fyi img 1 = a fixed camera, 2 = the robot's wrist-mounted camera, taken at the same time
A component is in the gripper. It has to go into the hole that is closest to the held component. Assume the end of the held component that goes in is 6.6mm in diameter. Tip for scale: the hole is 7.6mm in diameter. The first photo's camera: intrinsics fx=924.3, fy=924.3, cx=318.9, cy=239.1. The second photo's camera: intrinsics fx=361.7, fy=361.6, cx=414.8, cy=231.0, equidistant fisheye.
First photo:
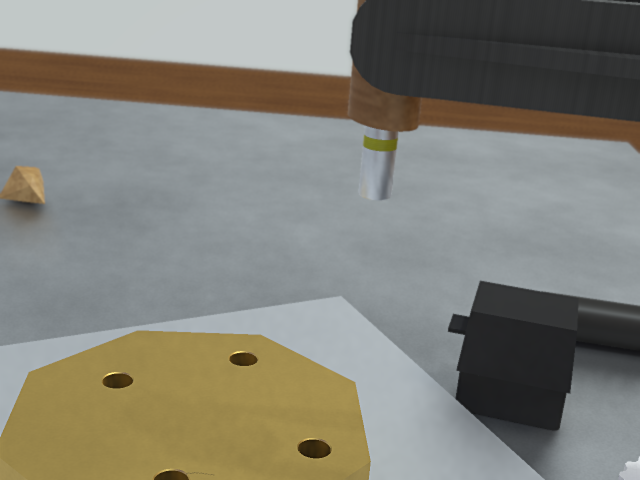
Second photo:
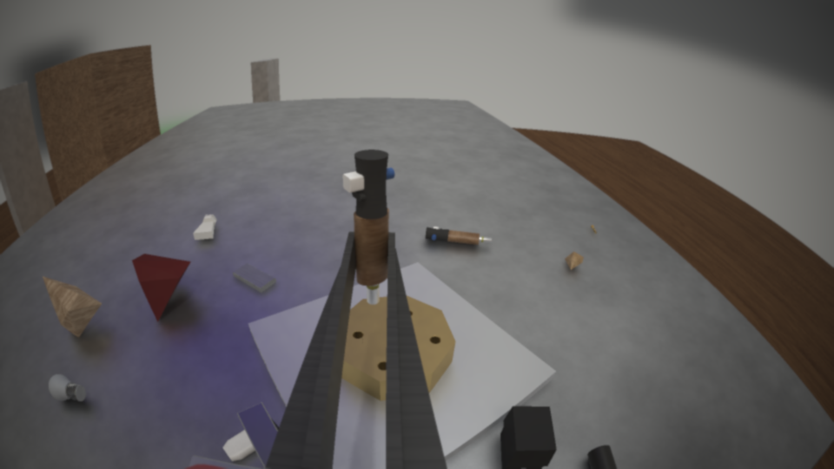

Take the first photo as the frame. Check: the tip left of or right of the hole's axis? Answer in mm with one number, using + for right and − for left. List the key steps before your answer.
Tip at (374, 194), hole at (314, 447)
Gap along the axis ≈ 64.5 mm
Pushed straight in, it lands at (347, 465)
Its miss has a component of 34.0 px right
Scale that way ≈ 4.39 px/mm
Offset = 34.0 / 4.39 = 7.7 mm
Answer: 7.7

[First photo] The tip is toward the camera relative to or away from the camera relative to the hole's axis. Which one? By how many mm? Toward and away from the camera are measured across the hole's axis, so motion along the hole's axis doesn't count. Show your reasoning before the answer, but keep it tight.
The first photo: tip at (374, 194), hole at (314, 447)
The second photo: tip at (373, 300), hole at (383, 365)
Let g be the gap along the axis, d the offset away from the first photo's camera, and s the offset to the right in the first photo
s ≈ 7.8 mm
In the first photo it looks 50.0 mm out along the axis: 0.82 g + 0.57 d - 0.01 s = 50.0
In the second photo it looks -5.1 mm across the axis (right is positive): 1.0 d + 0.03 s = -5.1
Solving: g = 64.8 mm, d = -5.3 mm
Answer: Toward, 5.3 mm
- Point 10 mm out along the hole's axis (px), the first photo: (317, 410)
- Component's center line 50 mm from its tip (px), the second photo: (371, 216)
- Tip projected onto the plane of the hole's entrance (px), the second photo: (375, 375)
